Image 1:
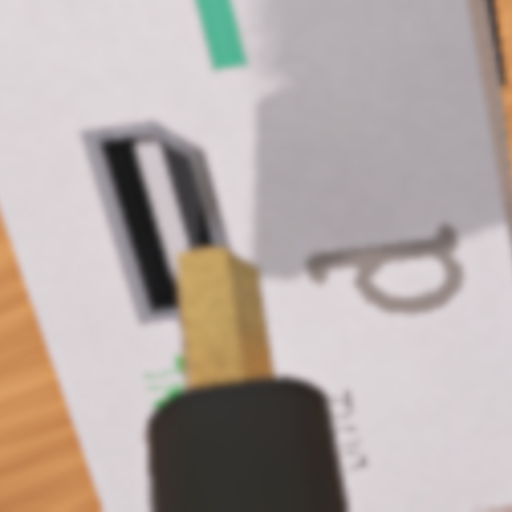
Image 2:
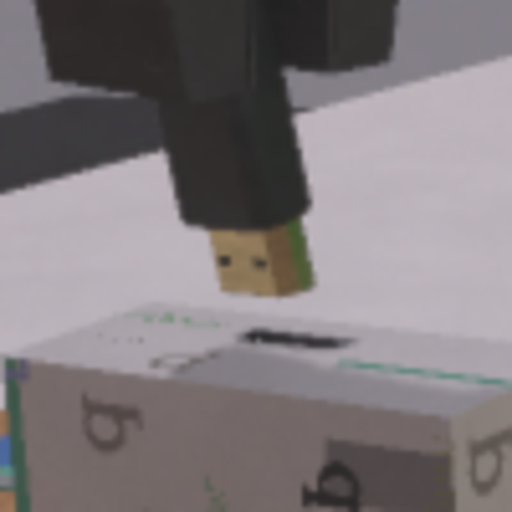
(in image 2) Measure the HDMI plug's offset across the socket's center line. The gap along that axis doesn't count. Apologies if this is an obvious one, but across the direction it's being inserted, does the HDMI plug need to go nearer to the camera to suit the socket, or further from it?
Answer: further

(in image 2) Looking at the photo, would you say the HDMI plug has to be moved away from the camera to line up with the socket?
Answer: Yes

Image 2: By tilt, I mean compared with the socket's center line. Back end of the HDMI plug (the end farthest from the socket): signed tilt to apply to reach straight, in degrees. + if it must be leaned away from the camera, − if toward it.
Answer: 3°

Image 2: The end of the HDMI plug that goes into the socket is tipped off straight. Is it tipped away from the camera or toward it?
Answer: away

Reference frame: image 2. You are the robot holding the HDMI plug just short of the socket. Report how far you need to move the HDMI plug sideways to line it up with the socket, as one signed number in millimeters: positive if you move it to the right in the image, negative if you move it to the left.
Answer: +3 mm

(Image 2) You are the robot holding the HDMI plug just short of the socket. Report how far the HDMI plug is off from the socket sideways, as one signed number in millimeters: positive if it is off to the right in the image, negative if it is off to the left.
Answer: -3 mm

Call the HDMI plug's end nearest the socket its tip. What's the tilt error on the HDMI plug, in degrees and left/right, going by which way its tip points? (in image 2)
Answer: 8° right

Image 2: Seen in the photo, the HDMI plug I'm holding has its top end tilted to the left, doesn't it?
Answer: Yes
